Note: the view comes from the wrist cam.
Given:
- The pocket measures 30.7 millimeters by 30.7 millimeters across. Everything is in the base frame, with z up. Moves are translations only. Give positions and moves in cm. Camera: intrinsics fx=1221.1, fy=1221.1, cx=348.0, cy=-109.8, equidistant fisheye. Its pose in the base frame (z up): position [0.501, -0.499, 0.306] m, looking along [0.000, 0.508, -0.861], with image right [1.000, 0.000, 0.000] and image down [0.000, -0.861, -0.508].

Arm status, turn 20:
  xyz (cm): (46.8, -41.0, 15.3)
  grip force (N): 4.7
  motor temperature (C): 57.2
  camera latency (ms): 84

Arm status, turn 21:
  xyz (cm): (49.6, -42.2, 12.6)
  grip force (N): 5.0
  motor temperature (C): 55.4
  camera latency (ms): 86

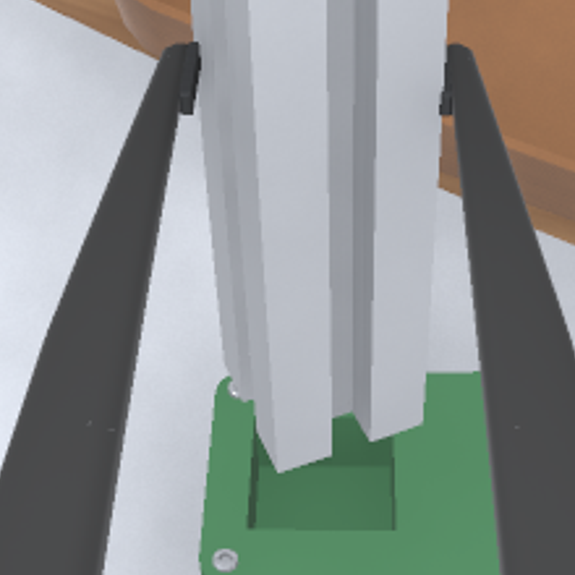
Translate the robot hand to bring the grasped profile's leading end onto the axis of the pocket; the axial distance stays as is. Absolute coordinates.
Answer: (49.6, -42.2, 12.6)
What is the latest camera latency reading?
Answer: 86 ms
